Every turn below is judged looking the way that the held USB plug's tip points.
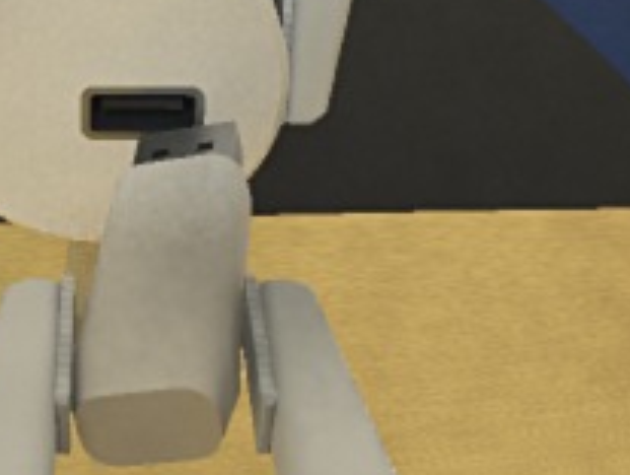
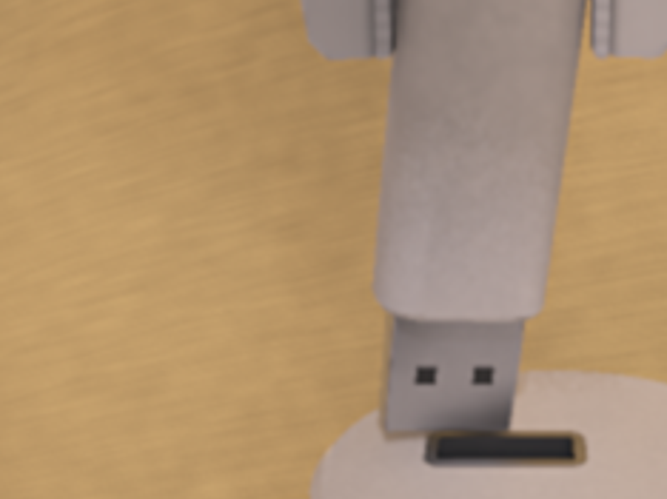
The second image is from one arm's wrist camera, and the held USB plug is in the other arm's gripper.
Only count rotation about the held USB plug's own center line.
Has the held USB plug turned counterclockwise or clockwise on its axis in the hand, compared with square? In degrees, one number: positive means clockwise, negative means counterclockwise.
-14

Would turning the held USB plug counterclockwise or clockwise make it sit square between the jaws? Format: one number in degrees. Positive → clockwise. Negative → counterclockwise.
14
